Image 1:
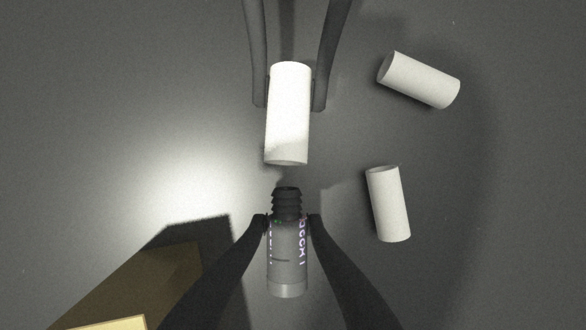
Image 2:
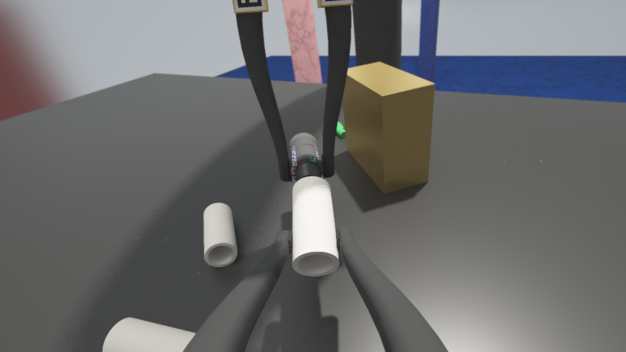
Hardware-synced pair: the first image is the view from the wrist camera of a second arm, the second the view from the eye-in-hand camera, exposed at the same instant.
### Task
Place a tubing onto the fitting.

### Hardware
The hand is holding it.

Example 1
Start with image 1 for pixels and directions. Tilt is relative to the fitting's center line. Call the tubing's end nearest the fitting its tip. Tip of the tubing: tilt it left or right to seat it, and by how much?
Right by 3.8°
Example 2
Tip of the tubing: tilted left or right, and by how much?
Left by 3.8°
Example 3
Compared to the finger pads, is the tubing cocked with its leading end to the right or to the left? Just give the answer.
right
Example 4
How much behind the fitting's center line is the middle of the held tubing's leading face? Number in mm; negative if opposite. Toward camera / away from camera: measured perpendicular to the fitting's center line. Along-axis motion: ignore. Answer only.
-4.7
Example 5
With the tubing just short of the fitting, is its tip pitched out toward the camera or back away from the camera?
Out toward the camera
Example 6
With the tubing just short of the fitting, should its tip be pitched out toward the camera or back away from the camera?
Back away from the camera
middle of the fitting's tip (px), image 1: (286, 188)
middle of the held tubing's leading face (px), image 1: (285, 163)
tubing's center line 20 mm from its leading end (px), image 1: (287, 124)
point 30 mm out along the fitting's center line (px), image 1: (286, 131)
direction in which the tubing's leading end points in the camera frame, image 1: [-0.06, 0.99, -0.12]
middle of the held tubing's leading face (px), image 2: (311, 189)
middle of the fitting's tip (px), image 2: (309, 183)
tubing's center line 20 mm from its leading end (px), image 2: (313, 216)
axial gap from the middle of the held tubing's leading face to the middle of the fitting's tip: 13.6 mm
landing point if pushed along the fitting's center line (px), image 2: (309, 177)
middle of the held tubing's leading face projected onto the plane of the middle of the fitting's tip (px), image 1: (285, 189)
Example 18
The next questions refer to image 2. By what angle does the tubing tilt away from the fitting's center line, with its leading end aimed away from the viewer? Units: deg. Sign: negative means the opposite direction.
-10.7
